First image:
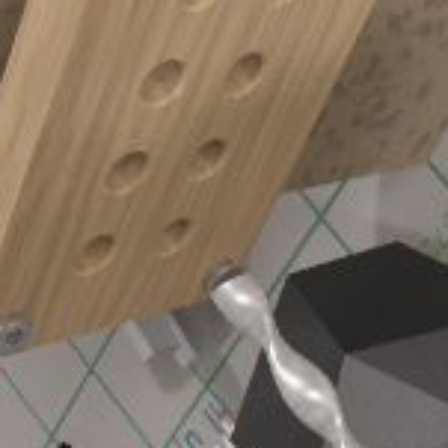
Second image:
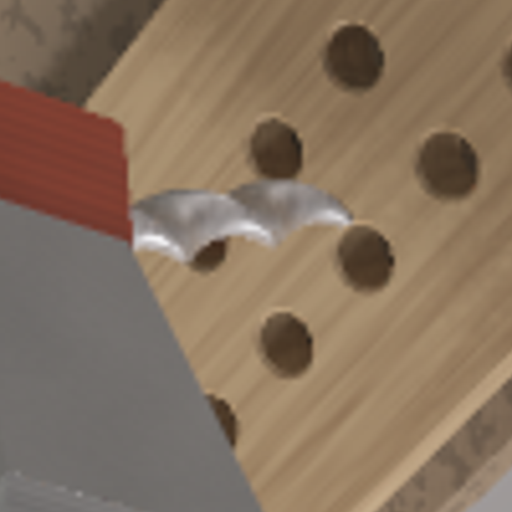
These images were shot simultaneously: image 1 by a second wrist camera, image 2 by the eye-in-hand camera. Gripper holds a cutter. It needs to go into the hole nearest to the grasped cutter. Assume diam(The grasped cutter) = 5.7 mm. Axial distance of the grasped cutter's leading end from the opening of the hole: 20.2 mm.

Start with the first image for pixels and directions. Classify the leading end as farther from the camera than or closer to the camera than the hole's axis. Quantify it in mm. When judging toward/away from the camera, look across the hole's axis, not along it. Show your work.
The first image: leading end at (230, 284), hole at (127, 174)
The second image: leading end at (324, 206), hole at (446, 164)
Let g be the gap along the axis, d the offset away from the first image's camera, and s the offset to the right in the first image
s ≈ -0.1 mm
In the first image it looks 17.1 mm out along the axis: 0.85 g + 0.53 d = 17.1
In the second image it looks 0.2 mm across the axis (down is positive): -0.96 d - 0.26 s = 0.2
Solving: g = 20.2 mm, d = -0.2 mm
=> 0.2 mm closer
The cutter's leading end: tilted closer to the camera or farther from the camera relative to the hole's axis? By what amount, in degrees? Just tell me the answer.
7 degrees closer
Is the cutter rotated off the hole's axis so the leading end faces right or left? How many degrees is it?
7 degrees right
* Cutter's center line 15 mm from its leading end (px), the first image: (302, 384)
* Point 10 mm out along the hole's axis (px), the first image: (178, 227)
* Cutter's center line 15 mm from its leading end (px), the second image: (238, 218)
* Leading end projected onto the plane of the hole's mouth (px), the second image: (447, 166)
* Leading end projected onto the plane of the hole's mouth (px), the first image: (126, 174)
